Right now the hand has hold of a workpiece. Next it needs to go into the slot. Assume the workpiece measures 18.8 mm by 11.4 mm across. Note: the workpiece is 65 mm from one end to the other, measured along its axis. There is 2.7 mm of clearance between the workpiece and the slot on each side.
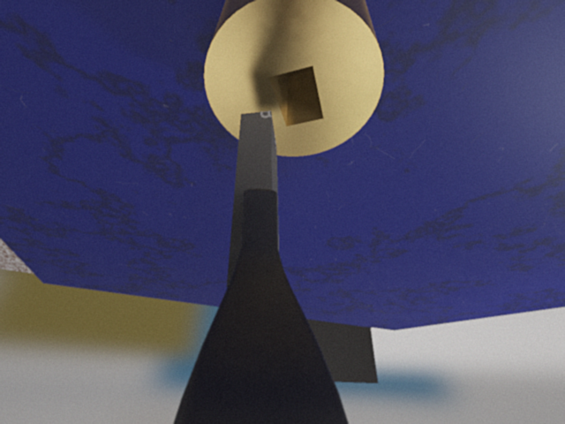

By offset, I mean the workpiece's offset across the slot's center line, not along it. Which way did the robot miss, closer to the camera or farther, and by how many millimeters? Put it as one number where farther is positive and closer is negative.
+6.8 mm
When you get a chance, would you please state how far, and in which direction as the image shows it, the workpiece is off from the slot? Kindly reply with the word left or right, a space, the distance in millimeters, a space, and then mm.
left 14.5 mm
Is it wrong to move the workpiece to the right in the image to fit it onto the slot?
No
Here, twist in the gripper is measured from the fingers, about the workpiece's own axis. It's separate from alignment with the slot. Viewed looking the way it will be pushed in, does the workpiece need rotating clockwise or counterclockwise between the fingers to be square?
clockwise
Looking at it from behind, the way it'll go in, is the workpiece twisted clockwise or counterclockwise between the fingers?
counterclockwise
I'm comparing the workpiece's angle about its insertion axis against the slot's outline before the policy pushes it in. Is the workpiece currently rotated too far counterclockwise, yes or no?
No.
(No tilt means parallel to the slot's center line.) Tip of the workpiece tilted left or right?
Left
